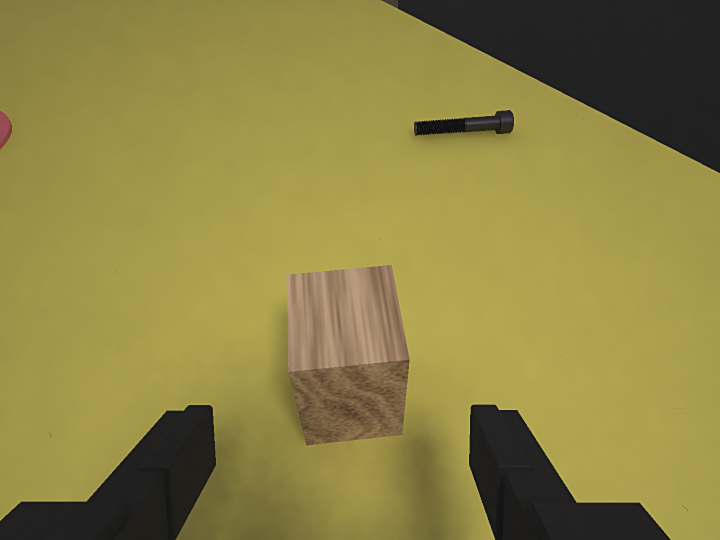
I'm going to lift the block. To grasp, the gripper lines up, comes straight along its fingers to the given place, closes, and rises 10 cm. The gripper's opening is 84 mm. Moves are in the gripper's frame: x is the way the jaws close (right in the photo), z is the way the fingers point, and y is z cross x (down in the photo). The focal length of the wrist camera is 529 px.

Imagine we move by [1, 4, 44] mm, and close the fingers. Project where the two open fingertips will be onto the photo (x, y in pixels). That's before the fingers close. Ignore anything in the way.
[247, 393] and [450, 392]

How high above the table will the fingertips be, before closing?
66 mm

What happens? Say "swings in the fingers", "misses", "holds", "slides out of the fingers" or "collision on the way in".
slides out of the fingers

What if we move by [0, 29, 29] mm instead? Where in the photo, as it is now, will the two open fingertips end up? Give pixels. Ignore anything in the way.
[240, 469] and [453, 470]

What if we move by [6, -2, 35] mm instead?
[255, 388] and [468, 388]

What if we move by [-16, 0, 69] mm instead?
[225, 364] and [407, 363]

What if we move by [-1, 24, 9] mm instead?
[223, 487] and [460, 487]

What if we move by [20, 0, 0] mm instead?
[275, 435] and [531, 435]

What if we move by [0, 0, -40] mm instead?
[170, 509] and [498, 509]

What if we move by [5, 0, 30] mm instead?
[250, 400] and [468, 399]
